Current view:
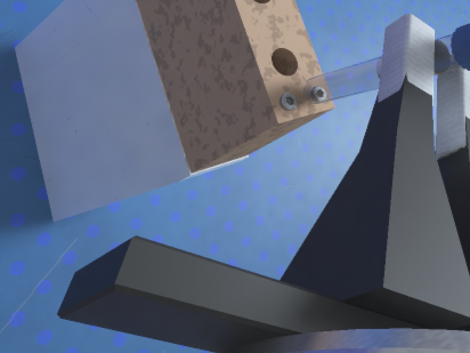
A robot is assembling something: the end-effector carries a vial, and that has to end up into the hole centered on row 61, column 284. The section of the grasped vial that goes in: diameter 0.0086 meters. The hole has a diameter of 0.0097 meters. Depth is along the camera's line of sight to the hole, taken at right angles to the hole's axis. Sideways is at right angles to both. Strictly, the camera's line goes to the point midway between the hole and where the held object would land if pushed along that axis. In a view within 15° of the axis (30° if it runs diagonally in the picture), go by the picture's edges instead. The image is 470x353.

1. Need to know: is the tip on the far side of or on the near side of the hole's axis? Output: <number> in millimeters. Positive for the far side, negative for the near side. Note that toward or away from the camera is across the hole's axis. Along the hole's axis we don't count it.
1.4

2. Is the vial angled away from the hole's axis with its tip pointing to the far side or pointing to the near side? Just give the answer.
far side

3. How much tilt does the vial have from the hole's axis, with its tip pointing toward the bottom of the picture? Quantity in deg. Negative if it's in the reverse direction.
-8

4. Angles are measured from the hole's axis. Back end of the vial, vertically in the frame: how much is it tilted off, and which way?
8°, down
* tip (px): (314, 91)
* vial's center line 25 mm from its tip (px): (360, 78)
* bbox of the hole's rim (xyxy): [271, 47, 297, 76]
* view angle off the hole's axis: 41°
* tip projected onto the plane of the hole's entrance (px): (309, 93)
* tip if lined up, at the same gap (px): (289, 58)
